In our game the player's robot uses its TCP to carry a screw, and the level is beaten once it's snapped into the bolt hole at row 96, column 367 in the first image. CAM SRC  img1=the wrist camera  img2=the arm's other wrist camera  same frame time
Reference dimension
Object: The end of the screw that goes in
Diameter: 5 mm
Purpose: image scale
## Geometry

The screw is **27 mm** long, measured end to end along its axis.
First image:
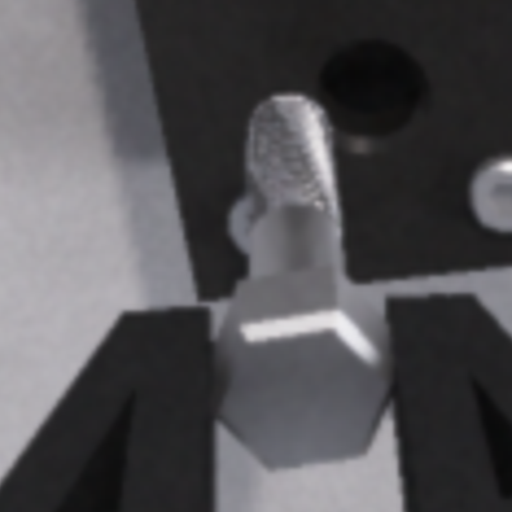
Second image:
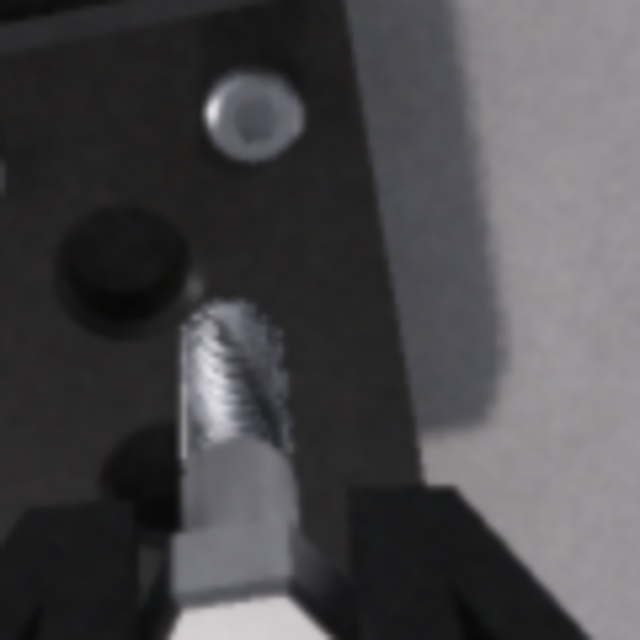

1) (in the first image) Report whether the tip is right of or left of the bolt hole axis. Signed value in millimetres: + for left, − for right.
4.5

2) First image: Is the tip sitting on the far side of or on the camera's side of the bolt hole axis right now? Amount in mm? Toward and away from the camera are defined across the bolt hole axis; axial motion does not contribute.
camera's side, 0.5 mm

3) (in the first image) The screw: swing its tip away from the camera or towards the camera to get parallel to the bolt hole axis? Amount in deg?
towards, 1°

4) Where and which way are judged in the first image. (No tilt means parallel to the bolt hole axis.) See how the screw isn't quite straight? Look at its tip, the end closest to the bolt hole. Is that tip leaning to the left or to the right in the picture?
Left
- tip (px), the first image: (288, 131)
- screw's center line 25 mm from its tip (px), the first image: (302, 372)
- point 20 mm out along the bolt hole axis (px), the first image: (359, 263)
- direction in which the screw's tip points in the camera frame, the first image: [0.00, -0.29, 0.96]
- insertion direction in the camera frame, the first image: [0.09, -0.29, 0.95]
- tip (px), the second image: (231, 341)
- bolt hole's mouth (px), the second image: (129, 271)
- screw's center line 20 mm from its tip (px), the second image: (243, 574)
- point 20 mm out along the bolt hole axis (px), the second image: (161, 475)
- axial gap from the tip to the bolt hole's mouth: 6.6 mm
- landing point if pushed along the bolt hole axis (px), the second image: (216, 282)
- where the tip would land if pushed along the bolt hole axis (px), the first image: (295, 83)

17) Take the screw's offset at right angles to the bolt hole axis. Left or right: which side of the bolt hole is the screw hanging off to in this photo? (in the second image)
right

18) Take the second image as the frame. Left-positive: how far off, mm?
-4.3 mm
